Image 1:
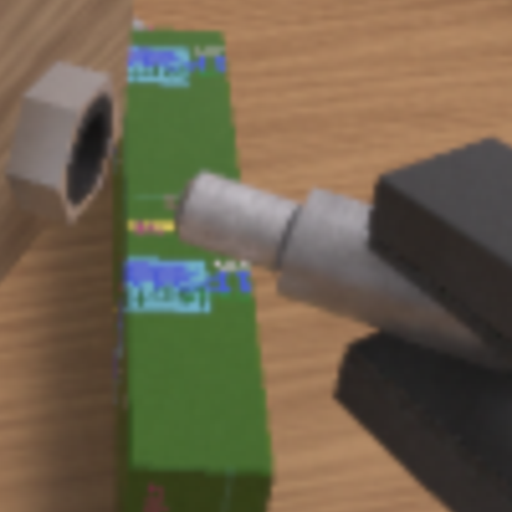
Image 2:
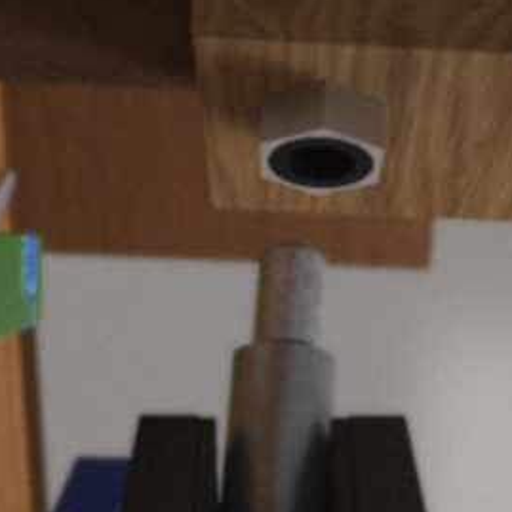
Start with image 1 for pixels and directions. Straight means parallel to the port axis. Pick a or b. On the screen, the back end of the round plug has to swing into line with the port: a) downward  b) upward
b
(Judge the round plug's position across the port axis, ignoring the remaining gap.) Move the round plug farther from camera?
No
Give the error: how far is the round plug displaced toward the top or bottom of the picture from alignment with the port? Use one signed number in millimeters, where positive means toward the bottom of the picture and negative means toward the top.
+2.8 mm
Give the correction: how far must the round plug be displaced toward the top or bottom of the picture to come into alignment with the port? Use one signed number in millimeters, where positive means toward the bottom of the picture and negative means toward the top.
-2.8 mm
